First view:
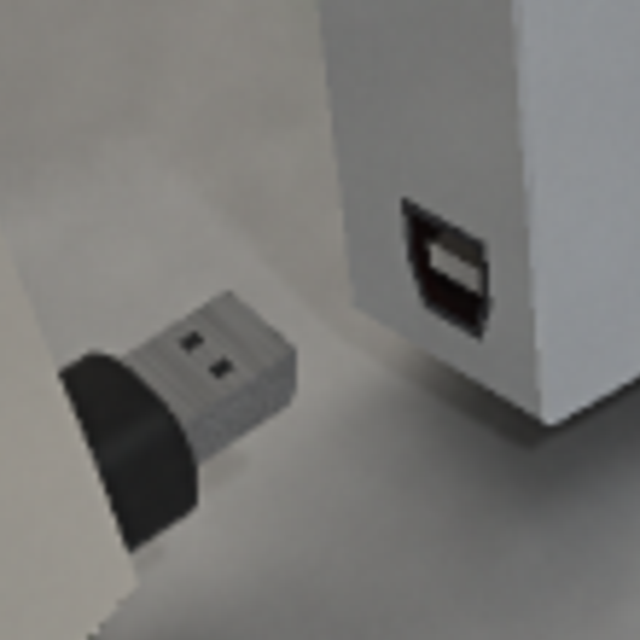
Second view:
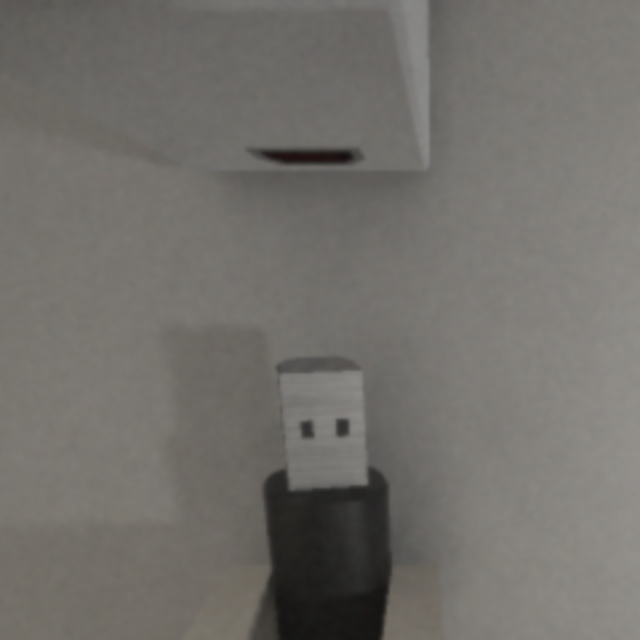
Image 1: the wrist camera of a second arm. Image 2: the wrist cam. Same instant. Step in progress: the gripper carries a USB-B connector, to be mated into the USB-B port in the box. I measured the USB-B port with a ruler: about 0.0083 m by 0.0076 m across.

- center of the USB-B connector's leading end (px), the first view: (266, 350)
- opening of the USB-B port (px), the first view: (448, 272)
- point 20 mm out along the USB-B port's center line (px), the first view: (252, 375)
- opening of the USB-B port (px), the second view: (309, 156)
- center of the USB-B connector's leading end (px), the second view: (316, 363)
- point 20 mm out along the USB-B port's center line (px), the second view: (322, 379)
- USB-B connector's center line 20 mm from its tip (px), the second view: (330, 549)
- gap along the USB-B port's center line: 18.3 mm
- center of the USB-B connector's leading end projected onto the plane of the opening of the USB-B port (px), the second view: (304, 154)
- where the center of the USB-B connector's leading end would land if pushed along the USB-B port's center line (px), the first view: (444, 257)
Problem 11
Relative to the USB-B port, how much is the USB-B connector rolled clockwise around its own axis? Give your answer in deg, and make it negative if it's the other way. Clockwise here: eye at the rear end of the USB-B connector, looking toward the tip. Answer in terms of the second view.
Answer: 14
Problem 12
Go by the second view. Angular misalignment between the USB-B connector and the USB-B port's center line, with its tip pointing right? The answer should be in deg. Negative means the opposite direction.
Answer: -1
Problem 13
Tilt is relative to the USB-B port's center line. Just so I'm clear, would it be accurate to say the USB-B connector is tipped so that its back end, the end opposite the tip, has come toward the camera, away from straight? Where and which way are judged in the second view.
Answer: No
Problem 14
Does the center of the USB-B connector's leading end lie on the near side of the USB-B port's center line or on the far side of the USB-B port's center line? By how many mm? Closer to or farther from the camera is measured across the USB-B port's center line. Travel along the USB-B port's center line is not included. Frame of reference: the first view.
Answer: 0.6 mm to the near side
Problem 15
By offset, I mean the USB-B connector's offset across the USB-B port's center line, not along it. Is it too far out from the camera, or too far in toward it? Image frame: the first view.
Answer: Too far in toward the camera, 0.6 mm.
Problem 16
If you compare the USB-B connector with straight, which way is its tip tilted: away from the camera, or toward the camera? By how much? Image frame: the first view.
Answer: Toward the camera, 4 degrees
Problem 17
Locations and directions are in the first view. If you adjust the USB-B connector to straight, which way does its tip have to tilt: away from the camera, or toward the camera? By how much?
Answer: Away from the camera, 4 degrees
